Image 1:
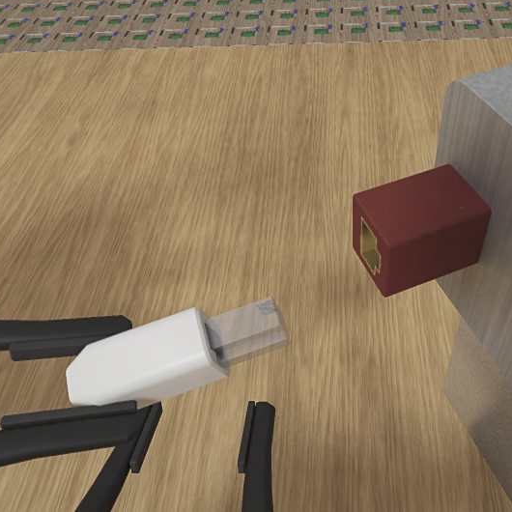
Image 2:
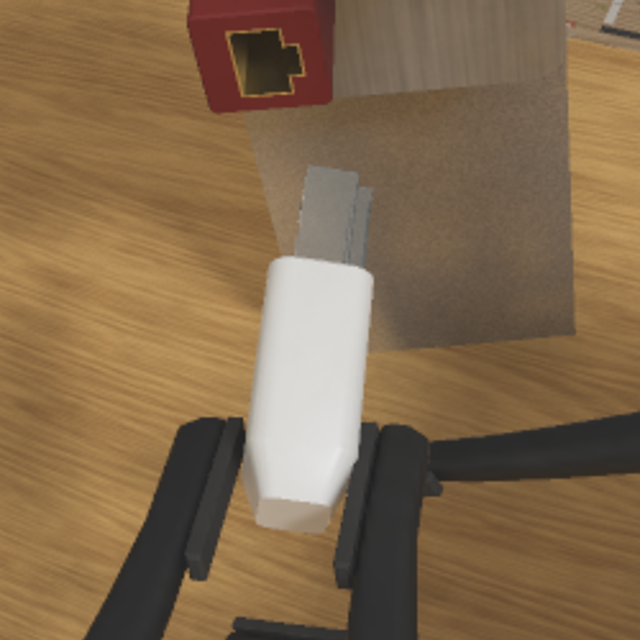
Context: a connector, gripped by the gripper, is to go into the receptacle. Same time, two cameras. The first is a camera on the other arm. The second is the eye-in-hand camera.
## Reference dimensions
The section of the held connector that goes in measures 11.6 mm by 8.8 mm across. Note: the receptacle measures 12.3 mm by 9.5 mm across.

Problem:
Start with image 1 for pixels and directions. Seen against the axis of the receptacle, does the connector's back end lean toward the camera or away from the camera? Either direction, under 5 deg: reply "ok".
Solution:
Away

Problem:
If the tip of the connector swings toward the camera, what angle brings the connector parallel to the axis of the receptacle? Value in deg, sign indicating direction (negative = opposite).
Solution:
-11

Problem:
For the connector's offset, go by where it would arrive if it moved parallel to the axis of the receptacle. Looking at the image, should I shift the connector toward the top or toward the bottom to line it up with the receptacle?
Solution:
Shift it toward the top of the image.

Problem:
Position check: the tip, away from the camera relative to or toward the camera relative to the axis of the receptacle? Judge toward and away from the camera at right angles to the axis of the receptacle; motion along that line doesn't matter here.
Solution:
Toward

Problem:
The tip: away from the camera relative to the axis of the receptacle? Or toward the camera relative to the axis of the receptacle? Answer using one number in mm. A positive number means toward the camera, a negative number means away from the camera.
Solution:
6.2

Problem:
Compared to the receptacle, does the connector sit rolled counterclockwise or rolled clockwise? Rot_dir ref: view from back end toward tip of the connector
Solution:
Clockwise

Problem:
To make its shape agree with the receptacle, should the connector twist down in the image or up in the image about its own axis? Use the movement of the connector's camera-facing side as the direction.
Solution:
Up
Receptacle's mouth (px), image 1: [368, 246]
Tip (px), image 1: [281, 318]
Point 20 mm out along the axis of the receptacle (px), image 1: [289, 274]
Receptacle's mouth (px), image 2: [260, 63]
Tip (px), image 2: [329, 191]
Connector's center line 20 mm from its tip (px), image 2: [312, 326]
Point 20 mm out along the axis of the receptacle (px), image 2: [252, 164]
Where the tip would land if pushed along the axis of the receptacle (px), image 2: [332, 57]
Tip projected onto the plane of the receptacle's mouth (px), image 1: [389, 278]

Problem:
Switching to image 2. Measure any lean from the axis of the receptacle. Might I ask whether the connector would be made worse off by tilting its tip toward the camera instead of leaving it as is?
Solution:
Yes
